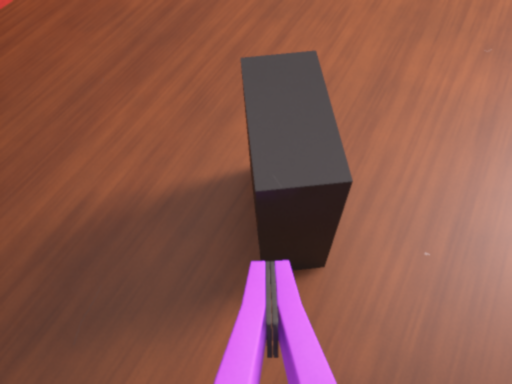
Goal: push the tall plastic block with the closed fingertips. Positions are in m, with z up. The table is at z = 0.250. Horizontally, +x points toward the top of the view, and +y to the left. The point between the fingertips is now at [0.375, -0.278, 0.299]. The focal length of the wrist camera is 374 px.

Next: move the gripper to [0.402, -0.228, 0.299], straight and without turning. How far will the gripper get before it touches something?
All the way

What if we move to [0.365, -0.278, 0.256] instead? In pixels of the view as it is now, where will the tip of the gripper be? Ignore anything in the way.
[271, 334]
